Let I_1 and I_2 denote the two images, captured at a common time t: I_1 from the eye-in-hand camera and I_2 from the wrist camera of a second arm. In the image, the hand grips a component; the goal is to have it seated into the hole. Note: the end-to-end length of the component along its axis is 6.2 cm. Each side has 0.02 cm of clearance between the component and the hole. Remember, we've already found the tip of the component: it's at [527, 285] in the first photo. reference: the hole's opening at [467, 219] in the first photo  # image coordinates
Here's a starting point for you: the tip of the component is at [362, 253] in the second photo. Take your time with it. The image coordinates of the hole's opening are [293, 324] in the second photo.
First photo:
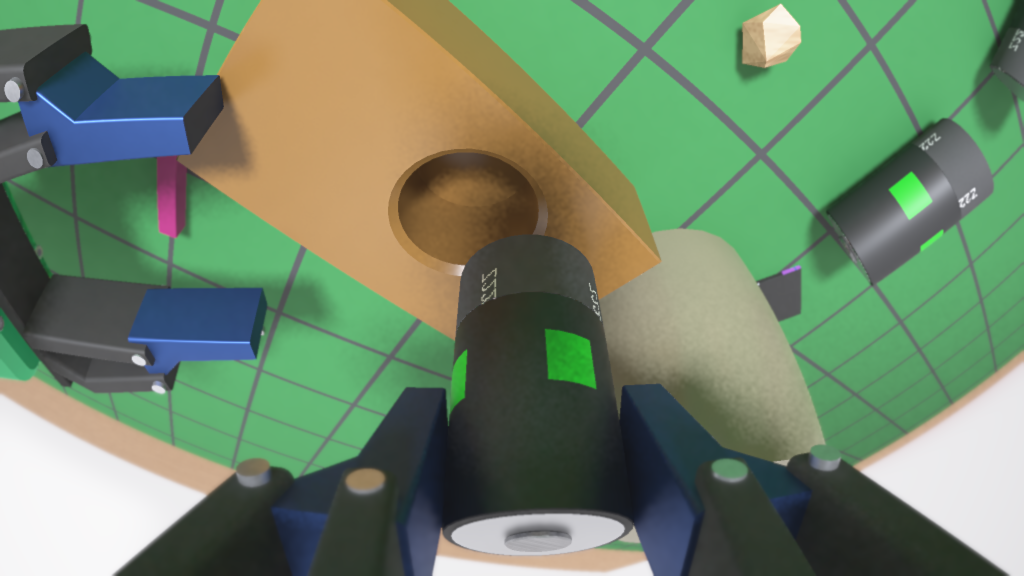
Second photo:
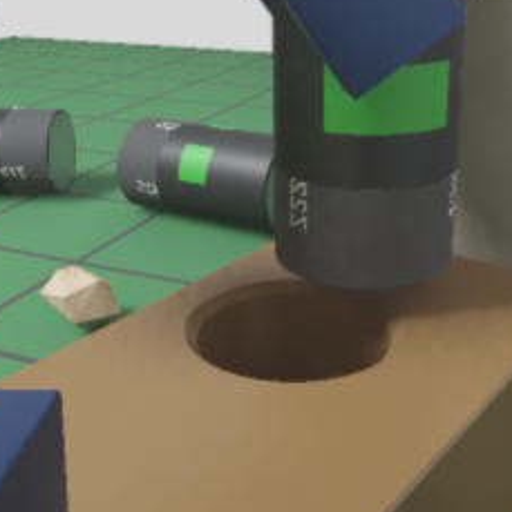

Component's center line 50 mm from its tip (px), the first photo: [536, 481]
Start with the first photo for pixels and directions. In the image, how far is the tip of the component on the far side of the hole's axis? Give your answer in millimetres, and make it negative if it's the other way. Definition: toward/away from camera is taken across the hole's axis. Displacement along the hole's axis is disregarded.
15.5
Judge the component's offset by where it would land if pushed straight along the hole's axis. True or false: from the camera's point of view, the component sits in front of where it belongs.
False
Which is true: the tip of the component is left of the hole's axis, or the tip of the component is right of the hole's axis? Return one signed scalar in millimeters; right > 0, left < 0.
14.6
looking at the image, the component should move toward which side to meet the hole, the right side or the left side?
the left side
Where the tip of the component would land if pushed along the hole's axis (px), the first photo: [526, 268]
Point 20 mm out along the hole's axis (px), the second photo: [293, 215]
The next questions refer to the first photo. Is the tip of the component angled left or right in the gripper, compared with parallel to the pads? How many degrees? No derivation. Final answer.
0°
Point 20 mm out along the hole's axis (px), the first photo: [461, 279]
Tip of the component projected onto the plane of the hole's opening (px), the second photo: [362, 282]
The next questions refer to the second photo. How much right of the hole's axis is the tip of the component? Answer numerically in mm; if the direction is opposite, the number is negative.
12.2
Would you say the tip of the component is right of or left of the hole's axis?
Right
